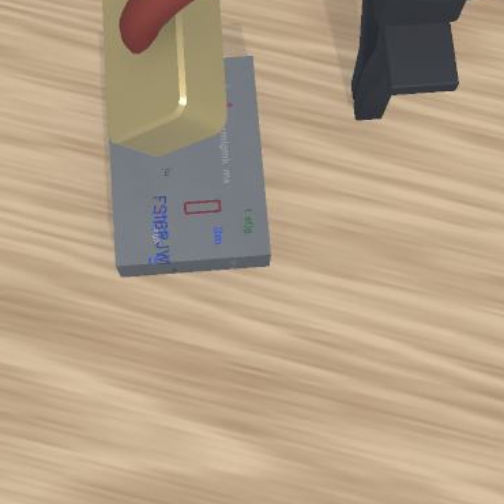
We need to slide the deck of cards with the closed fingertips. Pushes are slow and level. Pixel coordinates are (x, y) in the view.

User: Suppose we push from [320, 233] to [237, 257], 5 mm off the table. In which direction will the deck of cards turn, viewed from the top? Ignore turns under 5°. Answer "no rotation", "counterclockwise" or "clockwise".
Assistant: clockwise
